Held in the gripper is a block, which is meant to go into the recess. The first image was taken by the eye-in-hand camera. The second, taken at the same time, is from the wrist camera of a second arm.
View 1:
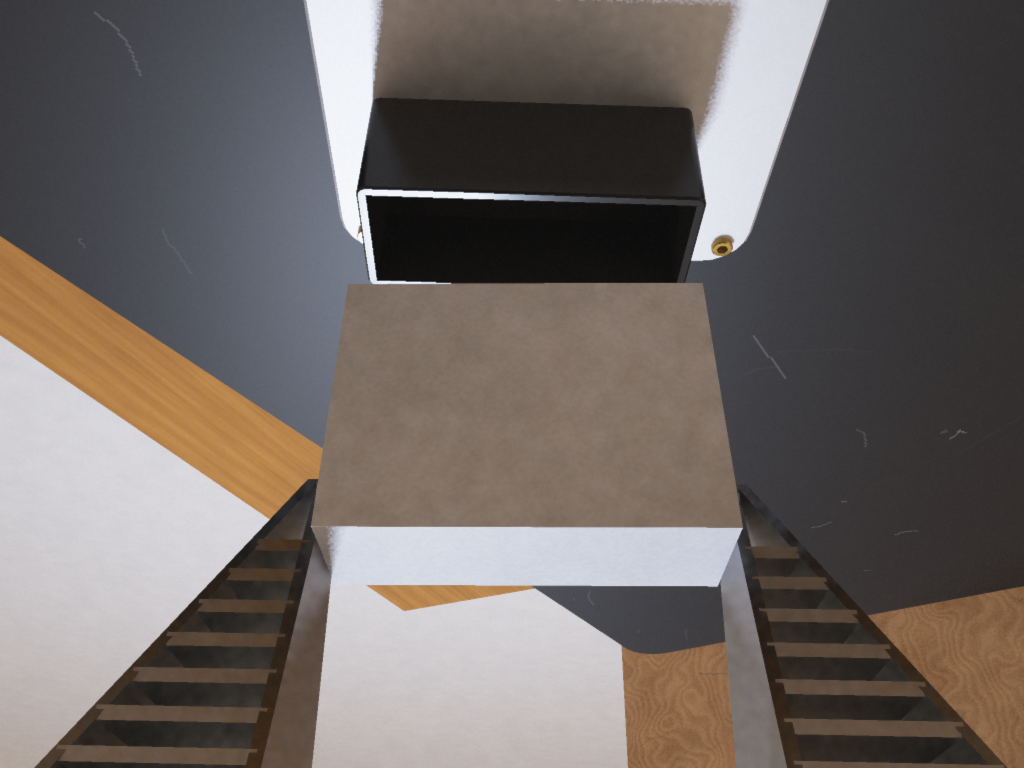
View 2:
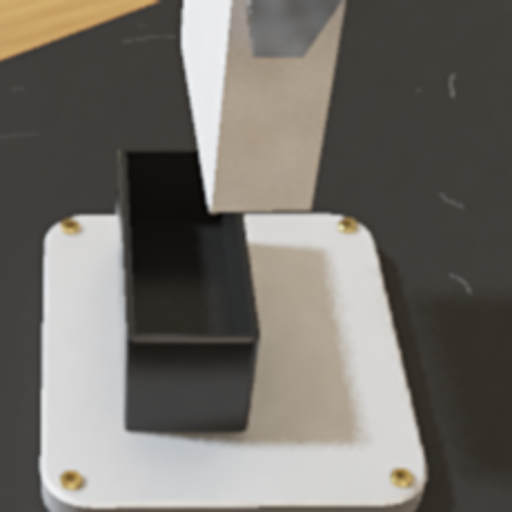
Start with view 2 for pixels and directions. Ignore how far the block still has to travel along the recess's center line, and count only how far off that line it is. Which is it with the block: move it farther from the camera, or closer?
Move it closer to the camera, 1.8 mm.
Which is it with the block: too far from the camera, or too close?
Too far from the camera, 1.8 mm.
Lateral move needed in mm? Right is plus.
-8.6 mm
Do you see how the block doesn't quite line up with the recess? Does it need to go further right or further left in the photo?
It needs to go further left.
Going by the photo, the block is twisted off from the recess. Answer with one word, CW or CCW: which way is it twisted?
CCW
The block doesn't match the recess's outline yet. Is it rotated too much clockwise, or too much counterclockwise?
It's rotated too much counterclockwise.
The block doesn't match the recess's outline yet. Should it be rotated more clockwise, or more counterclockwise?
It should be rotated more clockwise.
